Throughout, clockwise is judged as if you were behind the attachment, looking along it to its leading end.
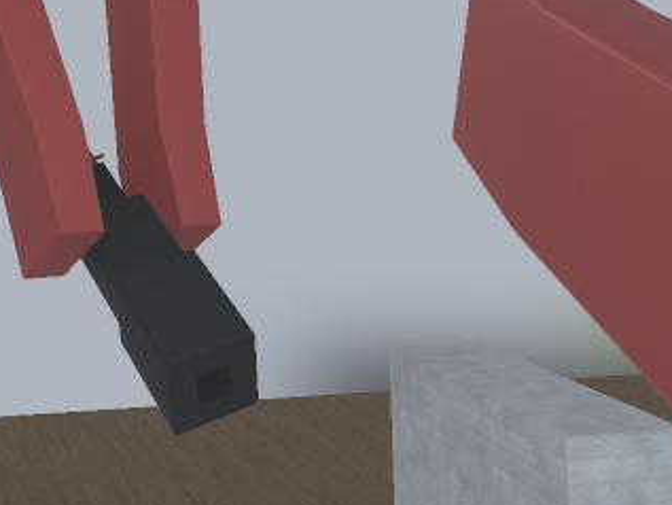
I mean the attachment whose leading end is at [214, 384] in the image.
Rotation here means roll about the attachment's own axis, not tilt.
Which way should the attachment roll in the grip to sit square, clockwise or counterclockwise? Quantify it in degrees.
17.7° counterclockwise
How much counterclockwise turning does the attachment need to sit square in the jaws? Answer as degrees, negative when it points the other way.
17.7
